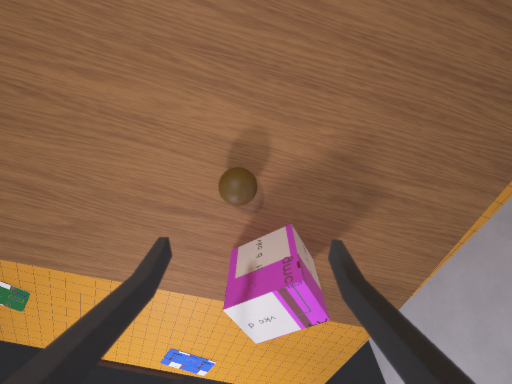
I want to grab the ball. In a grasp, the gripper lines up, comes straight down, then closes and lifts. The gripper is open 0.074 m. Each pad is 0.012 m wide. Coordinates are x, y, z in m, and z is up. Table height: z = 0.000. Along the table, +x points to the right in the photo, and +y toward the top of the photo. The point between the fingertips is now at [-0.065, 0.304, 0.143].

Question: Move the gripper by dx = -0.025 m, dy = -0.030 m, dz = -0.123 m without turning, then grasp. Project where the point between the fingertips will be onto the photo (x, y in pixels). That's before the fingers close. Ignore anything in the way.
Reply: [228, 186]

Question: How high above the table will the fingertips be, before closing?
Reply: 0.020 m

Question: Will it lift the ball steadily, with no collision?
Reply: Yes.

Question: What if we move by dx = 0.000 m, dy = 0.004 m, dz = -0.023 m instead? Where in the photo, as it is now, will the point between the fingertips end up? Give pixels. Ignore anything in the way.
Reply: [251, 212]

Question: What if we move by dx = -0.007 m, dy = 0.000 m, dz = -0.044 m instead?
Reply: [241, 200]

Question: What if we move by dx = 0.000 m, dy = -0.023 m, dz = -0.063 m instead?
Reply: [253, 214]

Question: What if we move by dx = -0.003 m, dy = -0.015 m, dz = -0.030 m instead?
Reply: [246, 233]

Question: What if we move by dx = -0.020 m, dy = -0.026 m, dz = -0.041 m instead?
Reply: [222, 236]

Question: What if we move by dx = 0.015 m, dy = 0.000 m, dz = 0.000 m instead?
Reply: [281, 248]

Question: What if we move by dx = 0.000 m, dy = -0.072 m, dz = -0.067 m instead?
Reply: [253, 259]

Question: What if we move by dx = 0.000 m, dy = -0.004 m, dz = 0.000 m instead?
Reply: [250, 254]
